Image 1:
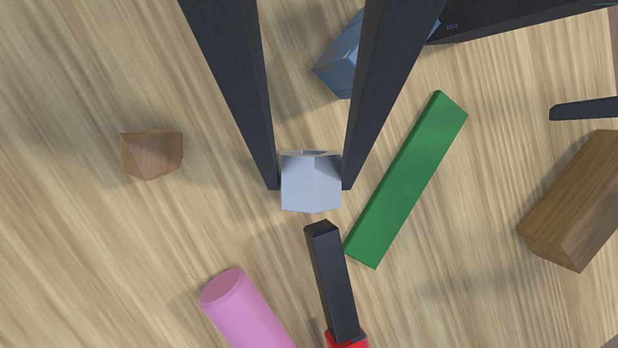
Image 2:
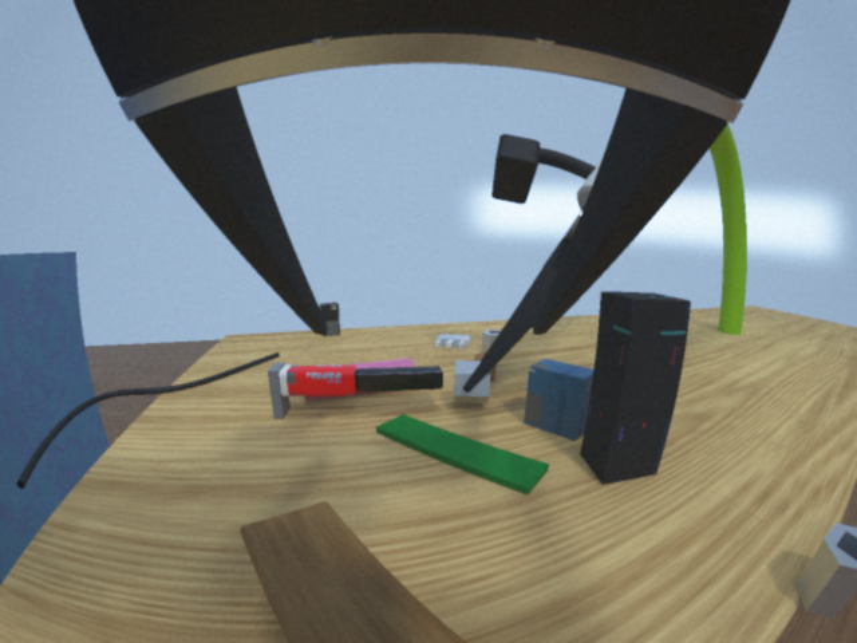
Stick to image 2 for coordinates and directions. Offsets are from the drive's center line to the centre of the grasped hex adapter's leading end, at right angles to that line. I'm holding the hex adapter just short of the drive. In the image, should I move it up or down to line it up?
up

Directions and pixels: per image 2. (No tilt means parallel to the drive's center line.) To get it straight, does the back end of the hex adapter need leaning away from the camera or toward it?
Away from the camera

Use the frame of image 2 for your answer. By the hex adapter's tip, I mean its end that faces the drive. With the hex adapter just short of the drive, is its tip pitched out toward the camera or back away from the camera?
Back away from the camera

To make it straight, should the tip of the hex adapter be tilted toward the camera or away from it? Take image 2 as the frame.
The tip should be tilted 13° toward the camera.

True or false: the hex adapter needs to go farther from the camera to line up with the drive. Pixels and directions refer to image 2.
False

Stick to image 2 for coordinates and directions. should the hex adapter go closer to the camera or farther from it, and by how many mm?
closer to the camera, 3 mm

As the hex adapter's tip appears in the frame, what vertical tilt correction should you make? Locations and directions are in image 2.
Tip tilted down

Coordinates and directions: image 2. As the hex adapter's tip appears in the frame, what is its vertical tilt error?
Tip tilted up
